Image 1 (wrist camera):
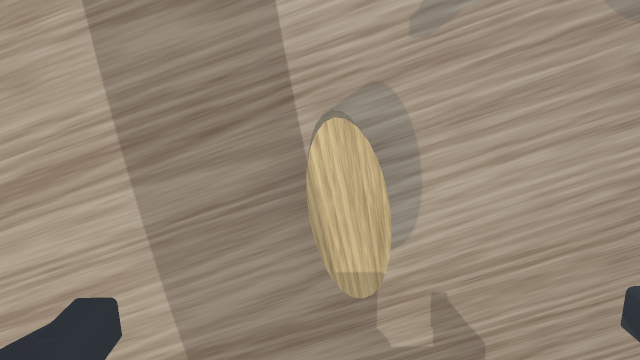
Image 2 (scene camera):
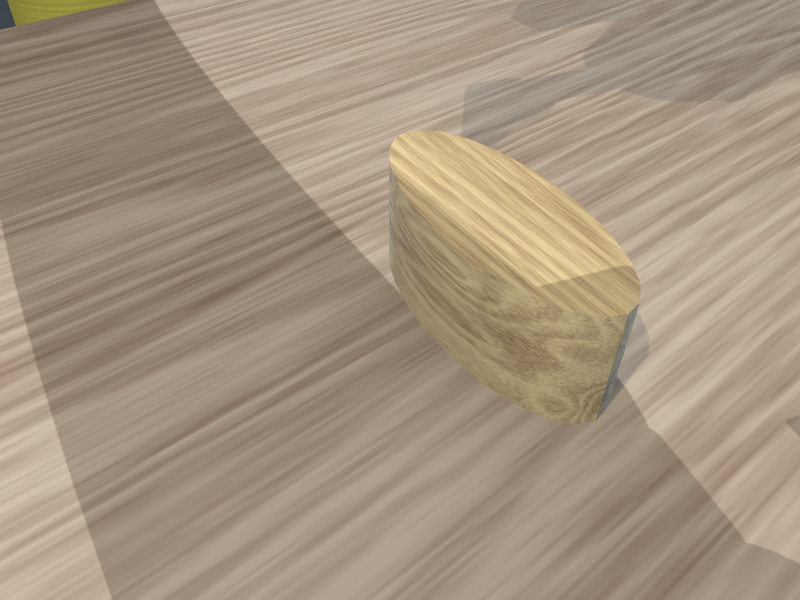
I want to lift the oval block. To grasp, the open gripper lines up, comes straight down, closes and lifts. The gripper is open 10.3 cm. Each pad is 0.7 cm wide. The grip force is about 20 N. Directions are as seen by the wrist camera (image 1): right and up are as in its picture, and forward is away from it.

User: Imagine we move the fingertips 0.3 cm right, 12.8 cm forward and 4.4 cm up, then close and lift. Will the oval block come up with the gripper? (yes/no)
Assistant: yes

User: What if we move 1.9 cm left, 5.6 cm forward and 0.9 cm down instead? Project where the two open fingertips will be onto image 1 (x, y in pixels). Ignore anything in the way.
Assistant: (137, 294) and (449, 287)

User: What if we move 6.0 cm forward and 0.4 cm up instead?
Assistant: (199, 250) and (502, 243)
